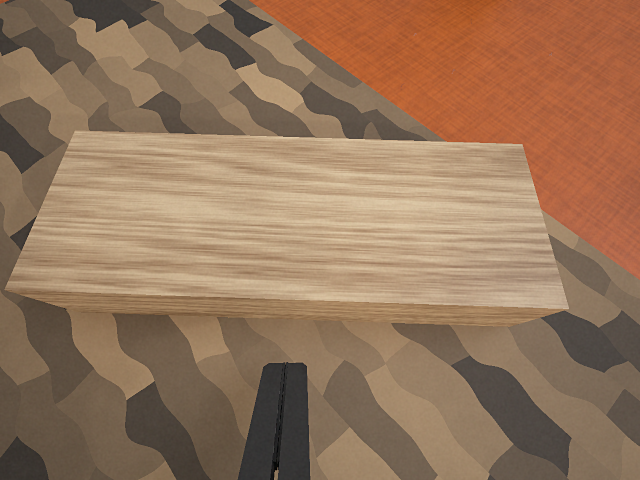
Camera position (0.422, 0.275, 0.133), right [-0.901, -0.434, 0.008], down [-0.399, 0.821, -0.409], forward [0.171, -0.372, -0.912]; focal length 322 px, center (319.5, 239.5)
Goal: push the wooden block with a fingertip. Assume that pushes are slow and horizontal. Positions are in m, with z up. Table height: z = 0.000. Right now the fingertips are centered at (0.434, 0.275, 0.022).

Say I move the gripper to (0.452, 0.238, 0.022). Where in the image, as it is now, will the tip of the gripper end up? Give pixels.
(290, 248)

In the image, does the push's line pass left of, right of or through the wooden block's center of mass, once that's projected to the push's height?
Through it

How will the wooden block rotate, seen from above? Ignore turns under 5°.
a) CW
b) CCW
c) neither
c

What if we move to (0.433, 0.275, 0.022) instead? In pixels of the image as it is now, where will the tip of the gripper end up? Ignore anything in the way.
(288, 367)

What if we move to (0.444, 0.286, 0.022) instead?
(242, 385)

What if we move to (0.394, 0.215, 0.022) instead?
(456, 258)

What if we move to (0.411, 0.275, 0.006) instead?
(346, 398)

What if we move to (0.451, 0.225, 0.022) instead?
(308, 222)
